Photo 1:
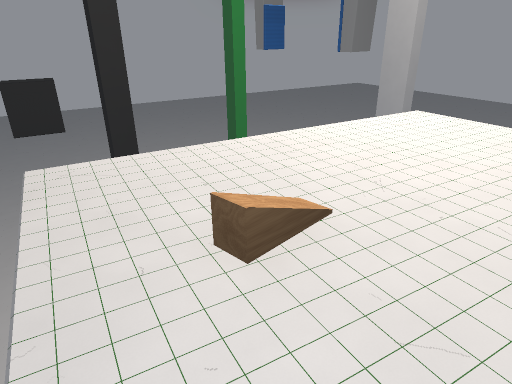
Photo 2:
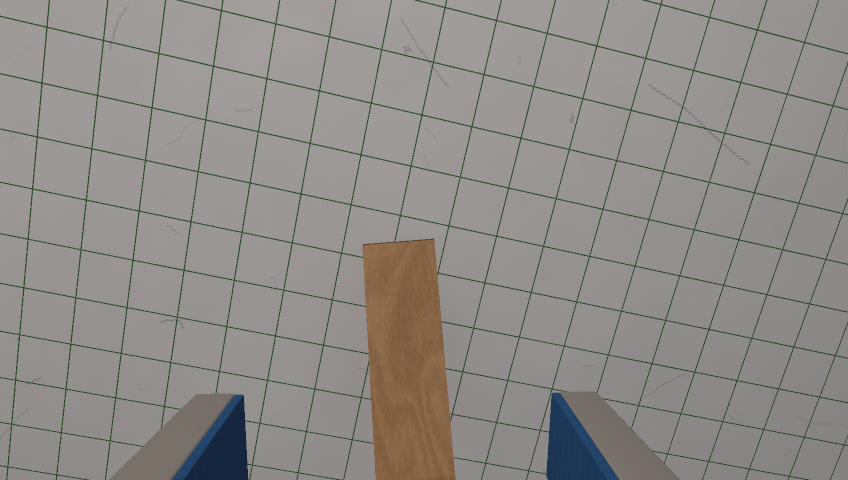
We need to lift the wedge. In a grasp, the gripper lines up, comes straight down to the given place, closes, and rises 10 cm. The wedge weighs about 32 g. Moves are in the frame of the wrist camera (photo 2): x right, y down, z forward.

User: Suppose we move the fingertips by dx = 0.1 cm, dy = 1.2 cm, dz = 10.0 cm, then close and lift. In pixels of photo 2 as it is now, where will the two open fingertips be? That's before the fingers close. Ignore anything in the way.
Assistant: (345, 359) and (484, 359)

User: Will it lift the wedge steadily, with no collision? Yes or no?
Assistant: Yes

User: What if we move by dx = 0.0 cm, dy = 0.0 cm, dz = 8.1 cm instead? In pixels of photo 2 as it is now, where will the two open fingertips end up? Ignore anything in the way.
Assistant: (333, 340) and (488, 340)

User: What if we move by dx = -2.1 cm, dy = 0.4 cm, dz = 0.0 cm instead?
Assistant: (135, 456) and (439, 453)

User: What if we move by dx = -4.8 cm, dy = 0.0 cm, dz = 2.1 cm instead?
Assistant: (78, 397) and (324, 395)

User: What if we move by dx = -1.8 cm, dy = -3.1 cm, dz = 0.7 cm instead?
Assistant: (172, 270) and (452, 272)

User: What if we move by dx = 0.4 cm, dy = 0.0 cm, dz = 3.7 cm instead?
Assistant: (313, 377) and (524, 376)

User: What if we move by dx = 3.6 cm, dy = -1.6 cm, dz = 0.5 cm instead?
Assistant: (436, 343) and (717, 343)

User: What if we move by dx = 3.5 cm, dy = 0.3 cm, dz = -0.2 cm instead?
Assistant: (432, 457) and (733, 453)
